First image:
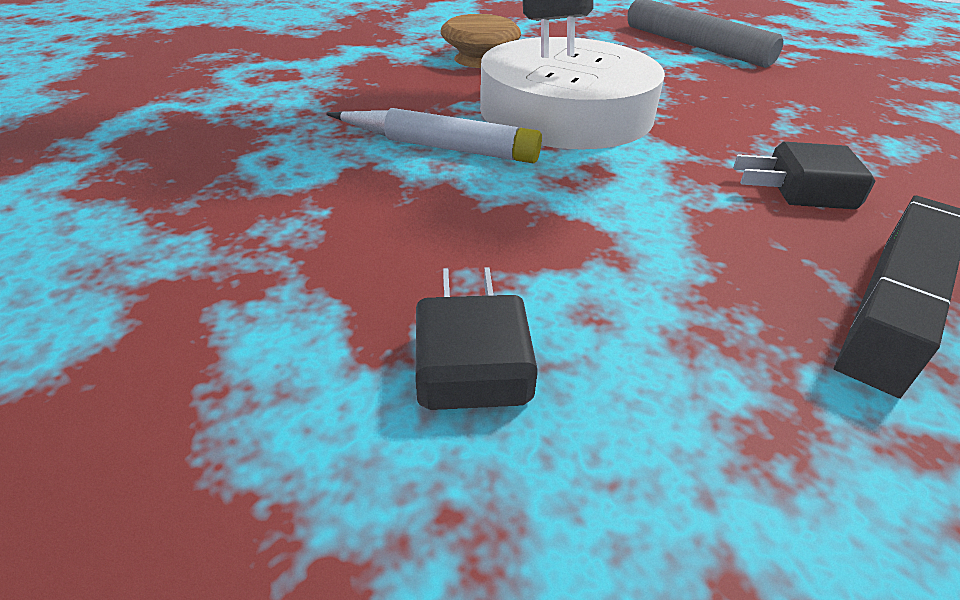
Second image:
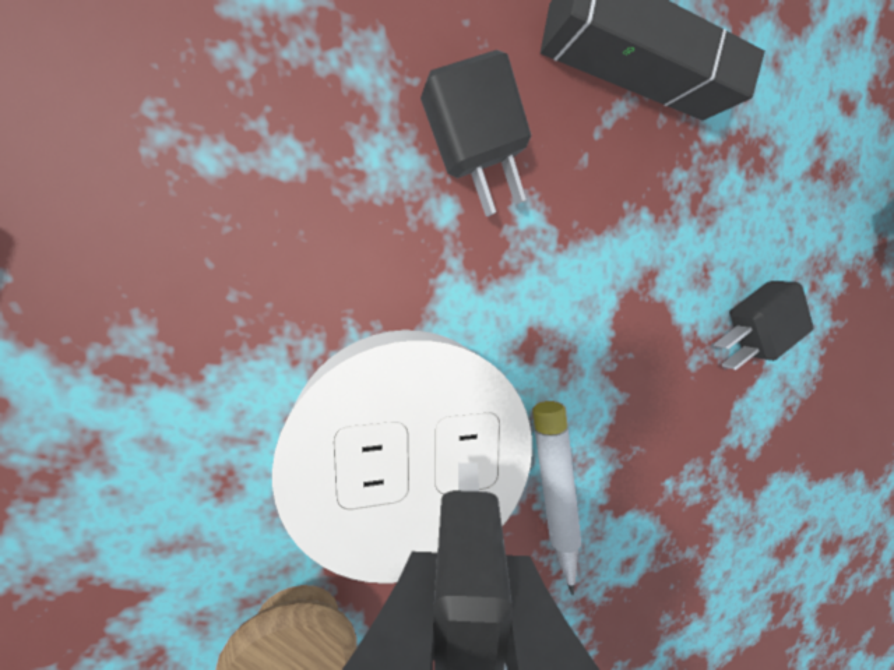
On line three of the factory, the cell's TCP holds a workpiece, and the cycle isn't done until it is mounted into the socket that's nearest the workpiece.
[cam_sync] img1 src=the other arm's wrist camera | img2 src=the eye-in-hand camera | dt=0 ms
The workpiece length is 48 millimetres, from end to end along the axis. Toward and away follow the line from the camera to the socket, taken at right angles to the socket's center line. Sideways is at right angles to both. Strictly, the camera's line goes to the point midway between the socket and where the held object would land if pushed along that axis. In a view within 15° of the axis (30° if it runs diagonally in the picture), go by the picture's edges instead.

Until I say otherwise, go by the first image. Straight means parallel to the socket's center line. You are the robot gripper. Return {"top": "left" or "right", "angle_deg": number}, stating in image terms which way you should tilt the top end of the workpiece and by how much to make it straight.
{"top": "right", "angle_deg": 6}

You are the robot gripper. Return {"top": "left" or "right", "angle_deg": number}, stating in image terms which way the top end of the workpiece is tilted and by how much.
{"top": "left", "angle_deg": 6}

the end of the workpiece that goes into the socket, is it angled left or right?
right

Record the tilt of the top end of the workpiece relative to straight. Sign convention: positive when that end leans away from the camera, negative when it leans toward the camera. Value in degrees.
20°

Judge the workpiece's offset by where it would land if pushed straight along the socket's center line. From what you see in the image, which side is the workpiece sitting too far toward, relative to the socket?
The left

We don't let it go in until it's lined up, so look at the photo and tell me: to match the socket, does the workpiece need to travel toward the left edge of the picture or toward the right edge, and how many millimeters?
Toward the right edge, 3.1 mm

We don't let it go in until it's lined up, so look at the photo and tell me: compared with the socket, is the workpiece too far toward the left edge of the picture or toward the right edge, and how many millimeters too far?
Toward the left edge, 3.1 mm

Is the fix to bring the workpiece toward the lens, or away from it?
Toward the lens, 4.0 mm.

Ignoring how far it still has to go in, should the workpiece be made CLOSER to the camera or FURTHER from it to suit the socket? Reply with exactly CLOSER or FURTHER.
CLOSER
